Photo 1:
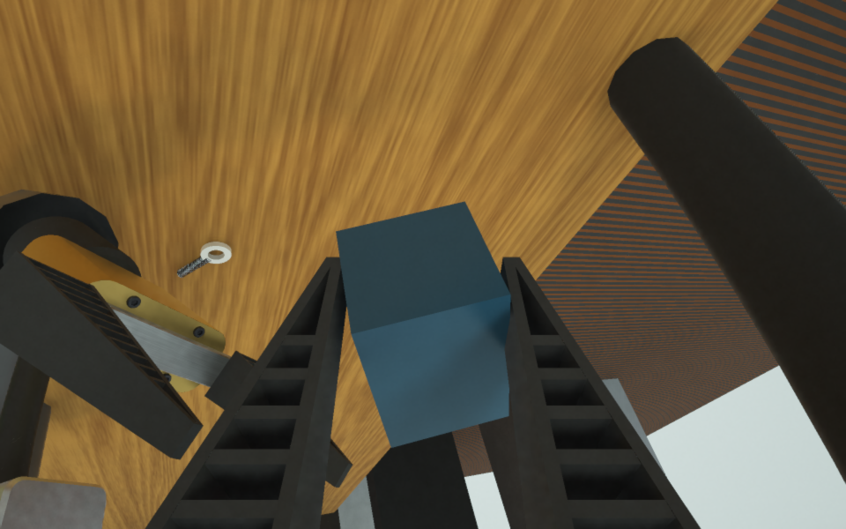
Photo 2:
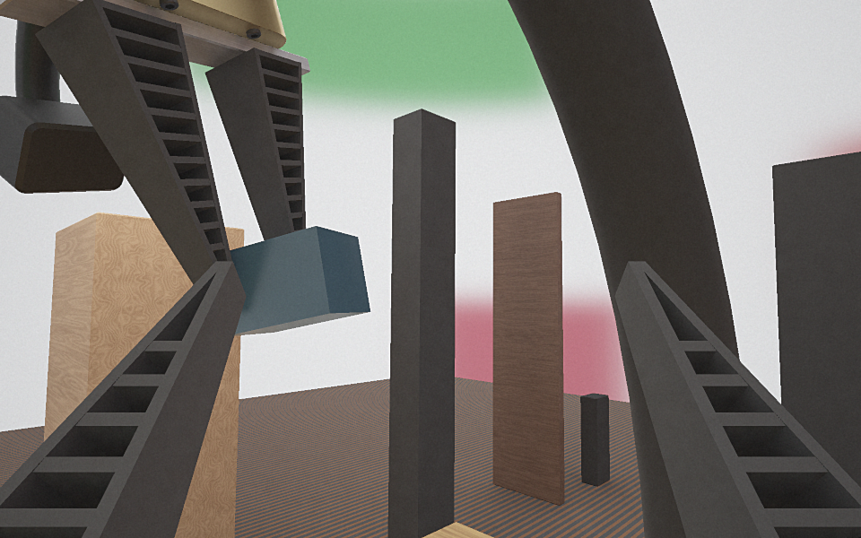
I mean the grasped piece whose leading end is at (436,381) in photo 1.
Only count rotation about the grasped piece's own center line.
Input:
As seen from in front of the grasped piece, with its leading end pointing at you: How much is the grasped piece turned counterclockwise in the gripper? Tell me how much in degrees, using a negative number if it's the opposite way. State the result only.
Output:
-13
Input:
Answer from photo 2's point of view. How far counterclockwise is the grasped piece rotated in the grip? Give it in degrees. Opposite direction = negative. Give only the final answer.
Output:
-13
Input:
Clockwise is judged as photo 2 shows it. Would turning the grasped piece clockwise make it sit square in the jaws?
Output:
No
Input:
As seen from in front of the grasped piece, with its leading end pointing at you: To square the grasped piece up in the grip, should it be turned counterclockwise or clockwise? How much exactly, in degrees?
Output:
Counterclockwise, 13°
